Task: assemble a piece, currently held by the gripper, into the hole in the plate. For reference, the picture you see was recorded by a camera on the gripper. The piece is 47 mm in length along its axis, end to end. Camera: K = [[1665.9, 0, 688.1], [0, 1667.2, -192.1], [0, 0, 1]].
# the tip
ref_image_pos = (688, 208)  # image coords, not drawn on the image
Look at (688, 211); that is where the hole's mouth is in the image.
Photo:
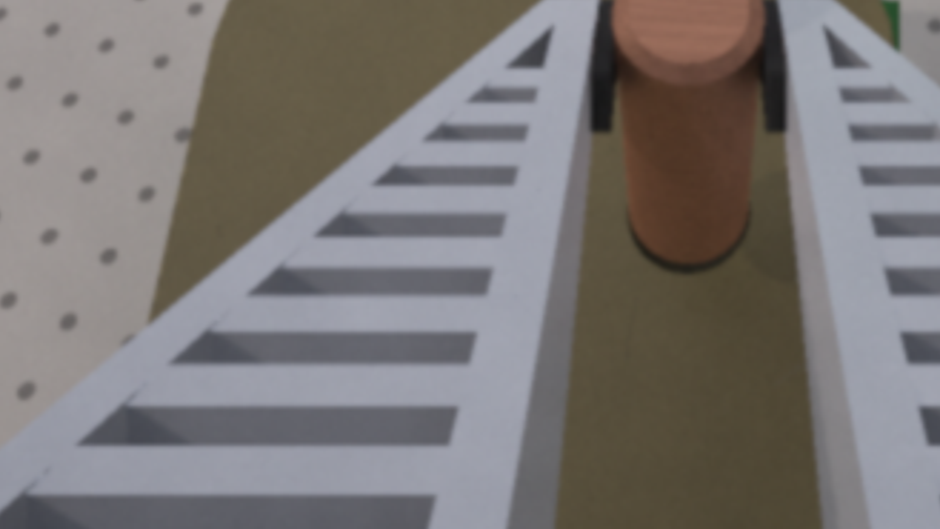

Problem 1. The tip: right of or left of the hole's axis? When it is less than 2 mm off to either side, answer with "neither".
neither
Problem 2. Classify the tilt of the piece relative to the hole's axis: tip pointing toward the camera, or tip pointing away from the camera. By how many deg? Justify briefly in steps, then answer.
If it were straight, the piece would be seen about 18° from end-on
It's seen about 20° from end-on
Its tail end leans 20 - 18 = 2° away from the camera, so its tip points toward the camera
Answer: 2° toward
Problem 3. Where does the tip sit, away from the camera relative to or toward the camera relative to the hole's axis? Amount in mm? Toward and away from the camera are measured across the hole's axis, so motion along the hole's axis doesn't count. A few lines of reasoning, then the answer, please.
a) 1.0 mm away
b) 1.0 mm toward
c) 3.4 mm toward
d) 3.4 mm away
Tip at (688, 208), hole at (688, 211)
Gap along the axis ≈ 11.7 mm
Pushed straight in, it lands at (698, 239)
Its miss has a component of 29.6 px toward the camera
Scale that way ≈ 8.75 px/mm
Offset = 29.6 / 8.75 = 3.4 mm
Answer: c
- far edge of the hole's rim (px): (669, 155)
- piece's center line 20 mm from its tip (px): (688, 135)
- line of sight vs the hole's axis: 17°
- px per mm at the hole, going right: 8.9
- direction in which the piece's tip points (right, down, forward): [0.00, 0.55, 0.83]
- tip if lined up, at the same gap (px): (677, 179)
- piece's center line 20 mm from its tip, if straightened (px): (667, 147)
